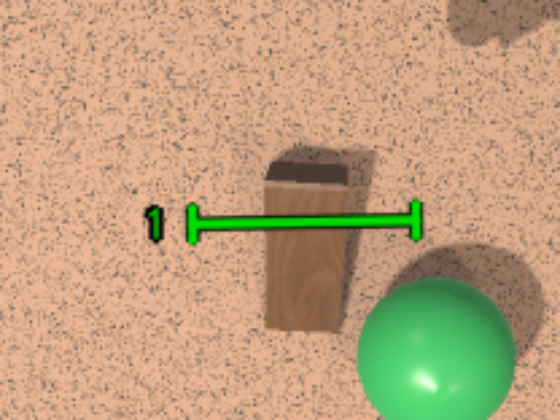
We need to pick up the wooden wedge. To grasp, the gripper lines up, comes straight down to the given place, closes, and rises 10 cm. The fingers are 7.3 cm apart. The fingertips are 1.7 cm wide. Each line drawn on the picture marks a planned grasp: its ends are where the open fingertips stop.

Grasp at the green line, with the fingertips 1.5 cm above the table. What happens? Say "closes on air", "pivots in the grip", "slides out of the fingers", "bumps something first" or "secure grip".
secure grip
